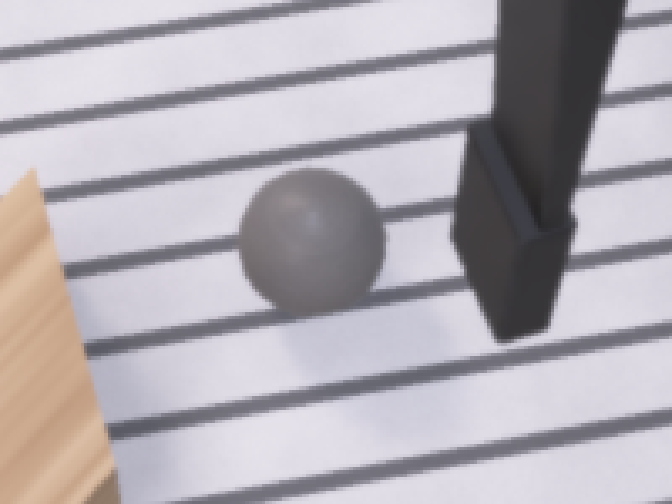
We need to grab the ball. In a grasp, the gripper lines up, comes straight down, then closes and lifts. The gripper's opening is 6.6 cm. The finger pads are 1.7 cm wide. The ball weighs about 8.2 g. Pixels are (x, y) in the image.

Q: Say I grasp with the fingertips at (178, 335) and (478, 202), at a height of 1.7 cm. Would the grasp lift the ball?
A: Yes
